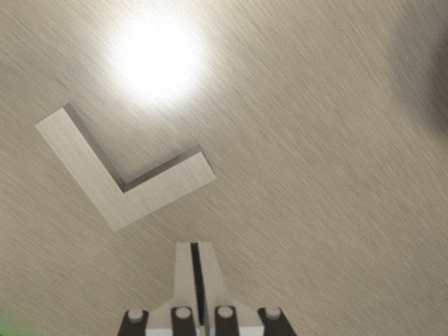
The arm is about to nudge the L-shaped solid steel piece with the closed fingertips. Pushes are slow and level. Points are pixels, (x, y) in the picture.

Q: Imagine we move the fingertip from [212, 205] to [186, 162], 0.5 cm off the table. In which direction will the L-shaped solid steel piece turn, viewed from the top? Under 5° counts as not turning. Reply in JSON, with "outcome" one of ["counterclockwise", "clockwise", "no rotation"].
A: {"outcome": "counterclockwise"}
